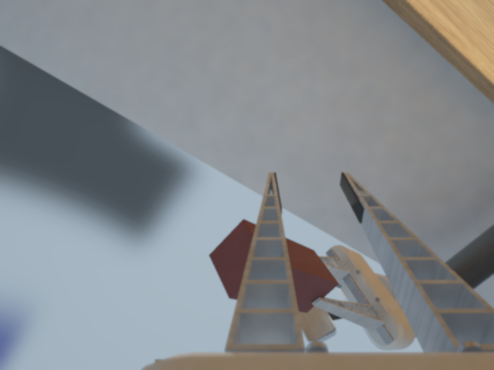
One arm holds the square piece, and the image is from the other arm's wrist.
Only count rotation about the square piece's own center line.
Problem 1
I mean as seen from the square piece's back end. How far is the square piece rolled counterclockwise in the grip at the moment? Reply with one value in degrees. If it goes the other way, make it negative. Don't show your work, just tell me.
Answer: -4.6
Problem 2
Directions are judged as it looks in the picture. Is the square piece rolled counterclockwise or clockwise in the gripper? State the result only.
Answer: counterclockwise
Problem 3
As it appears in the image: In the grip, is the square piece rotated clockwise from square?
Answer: no
